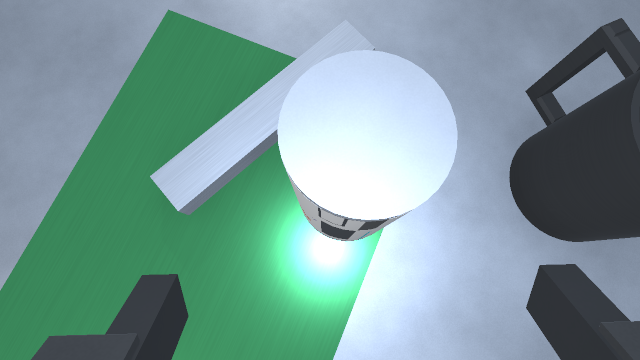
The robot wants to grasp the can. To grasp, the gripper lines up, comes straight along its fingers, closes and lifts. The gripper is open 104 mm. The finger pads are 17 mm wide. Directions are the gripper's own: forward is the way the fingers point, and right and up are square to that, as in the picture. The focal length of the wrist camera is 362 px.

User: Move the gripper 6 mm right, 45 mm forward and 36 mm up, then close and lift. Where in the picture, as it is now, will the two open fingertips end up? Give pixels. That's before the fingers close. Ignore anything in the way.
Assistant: (223, 129) and (506, 121)

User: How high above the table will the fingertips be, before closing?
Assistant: 122 mm

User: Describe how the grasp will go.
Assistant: It's held firmly, and lifts cleanly.

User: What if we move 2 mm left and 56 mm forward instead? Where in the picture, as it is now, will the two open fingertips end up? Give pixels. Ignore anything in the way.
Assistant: (220, 199) and (457, 193)

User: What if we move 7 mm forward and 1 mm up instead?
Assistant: (191, 272) and (518, 263)
